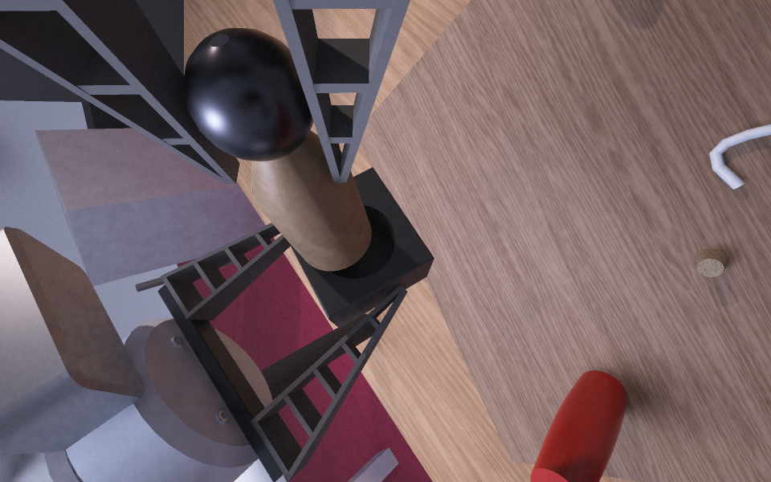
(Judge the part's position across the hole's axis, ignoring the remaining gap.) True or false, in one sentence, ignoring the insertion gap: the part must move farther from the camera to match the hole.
False, it must not move farther from the camera.
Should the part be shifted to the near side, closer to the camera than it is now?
Yes
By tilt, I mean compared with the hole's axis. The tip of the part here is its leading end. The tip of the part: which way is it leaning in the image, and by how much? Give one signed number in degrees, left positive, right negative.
-5°
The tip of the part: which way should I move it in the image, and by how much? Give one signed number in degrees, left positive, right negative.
5°
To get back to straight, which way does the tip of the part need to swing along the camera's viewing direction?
Away from the camera
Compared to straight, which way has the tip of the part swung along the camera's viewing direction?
Toward the camera
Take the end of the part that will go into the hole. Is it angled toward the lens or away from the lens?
Toward the lens
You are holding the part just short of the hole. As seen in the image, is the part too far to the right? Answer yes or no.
No
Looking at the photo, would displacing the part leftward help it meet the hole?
No
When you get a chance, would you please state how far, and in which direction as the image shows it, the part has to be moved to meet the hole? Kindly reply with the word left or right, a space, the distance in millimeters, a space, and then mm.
right 6.5 mm
